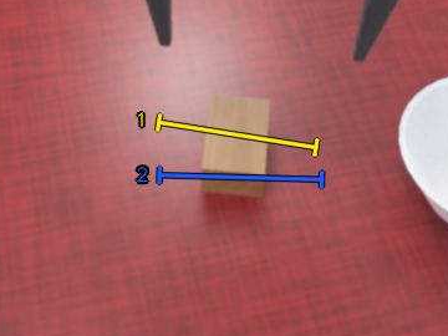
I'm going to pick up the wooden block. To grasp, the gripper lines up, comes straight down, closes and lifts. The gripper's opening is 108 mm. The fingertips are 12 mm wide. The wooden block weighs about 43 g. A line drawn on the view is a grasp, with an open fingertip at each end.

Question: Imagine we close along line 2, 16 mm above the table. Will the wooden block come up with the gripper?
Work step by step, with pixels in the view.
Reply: Open fingertips: (159, 175) and (321, 179)
Way in: clear.
The fingers overlap it by 12 mm from their tips.
Width at the pads: 40 mm
Once gripped, the pads press on it head-on.
Weight: about 43 g
Center of mass: (236, 144), 29 mm horizontally from the middle of where it's gripped
The pads can hold that.
Answer: Yes.
